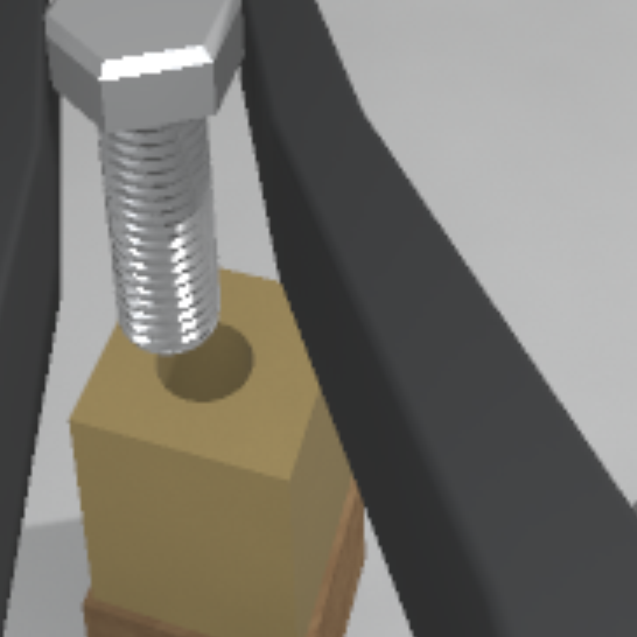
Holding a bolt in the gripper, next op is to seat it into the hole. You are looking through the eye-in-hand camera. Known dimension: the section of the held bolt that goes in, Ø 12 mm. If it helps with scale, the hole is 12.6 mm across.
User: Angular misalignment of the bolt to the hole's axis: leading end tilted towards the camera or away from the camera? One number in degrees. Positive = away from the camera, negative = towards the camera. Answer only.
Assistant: 4
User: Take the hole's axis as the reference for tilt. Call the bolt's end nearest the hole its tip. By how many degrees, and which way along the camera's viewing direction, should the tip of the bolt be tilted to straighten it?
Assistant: 4° toward the camera
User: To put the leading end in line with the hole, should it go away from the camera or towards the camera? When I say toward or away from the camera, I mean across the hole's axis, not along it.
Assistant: Away
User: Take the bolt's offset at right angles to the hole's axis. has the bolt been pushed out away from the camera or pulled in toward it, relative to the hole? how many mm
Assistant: pulled in toward the camera, 11.3 mm
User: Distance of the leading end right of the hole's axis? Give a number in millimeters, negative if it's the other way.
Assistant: -3.7
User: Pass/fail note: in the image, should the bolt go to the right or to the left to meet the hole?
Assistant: To the right
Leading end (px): x=169, y=313
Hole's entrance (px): x=204, y=360
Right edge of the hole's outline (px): x=253, y=355
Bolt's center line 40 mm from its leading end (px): x=145, y=44
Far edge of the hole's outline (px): x=200, y=321
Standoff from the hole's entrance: 20.8 mm
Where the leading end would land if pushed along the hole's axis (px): x=181, y=440
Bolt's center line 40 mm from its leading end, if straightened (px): x=143, y=27
